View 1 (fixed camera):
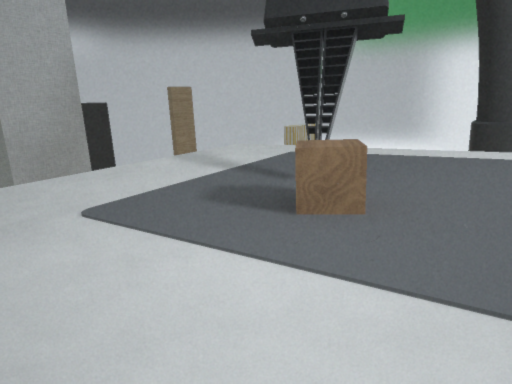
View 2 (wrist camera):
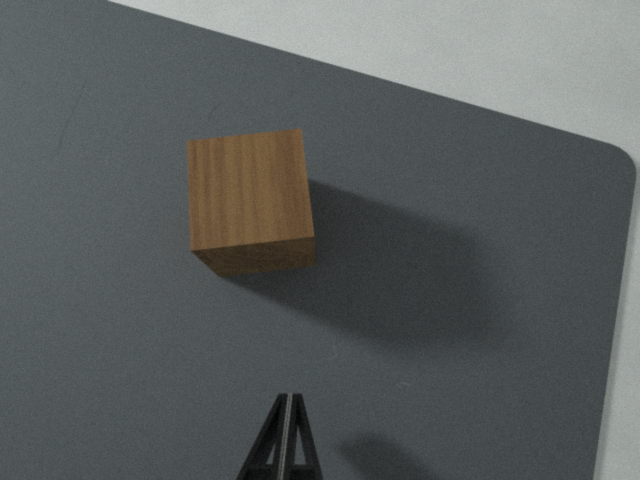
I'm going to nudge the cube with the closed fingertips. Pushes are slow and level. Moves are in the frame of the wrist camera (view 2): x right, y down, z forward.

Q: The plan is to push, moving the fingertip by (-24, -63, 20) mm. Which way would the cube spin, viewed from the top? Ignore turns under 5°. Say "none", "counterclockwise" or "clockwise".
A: clockwise

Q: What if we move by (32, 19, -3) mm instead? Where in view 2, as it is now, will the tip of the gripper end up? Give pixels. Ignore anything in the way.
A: (392, 471)

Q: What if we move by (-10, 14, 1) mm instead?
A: (259, 449)
